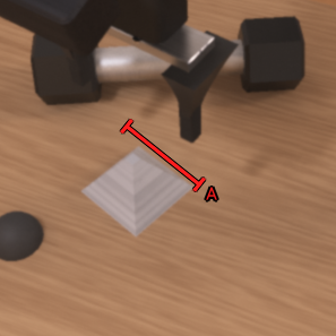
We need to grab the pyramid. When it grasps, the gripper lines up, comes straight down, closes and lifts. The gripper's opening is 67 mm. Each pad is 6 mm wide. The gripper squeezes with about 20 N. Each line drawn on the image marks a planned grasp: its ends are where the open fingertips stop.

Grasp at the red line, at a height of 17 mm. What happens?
The fingers miss it, and close on air.
